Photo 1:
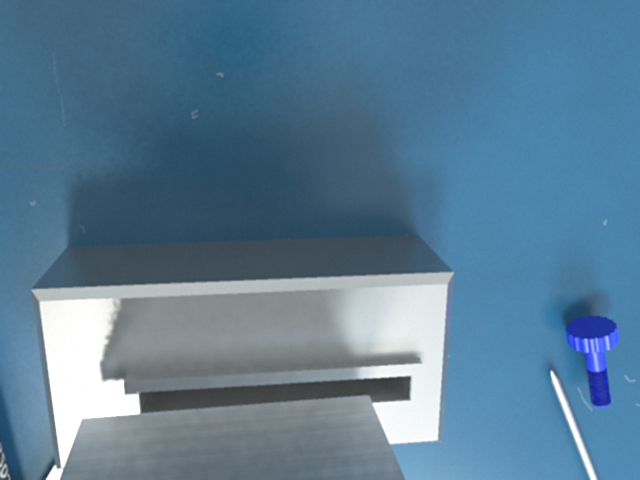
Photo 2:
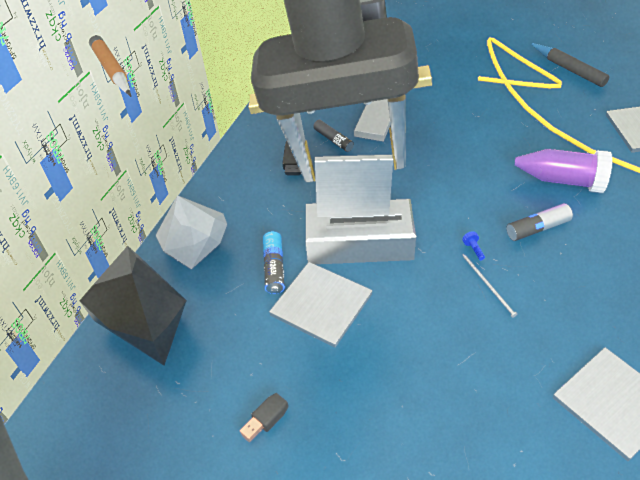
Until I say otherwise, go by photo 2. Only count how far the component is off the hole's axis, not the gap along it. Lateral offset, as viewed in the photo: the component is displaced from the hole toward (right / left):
Left

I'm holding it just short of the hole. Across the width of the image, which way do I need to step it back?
To the right.

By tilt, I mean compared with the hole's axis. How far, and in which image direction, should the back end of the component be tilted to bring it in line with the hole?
2° to the left

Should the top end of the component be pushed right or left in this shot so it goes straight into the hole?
Left.

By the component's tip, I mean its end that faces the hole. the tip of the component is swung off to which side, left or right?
left
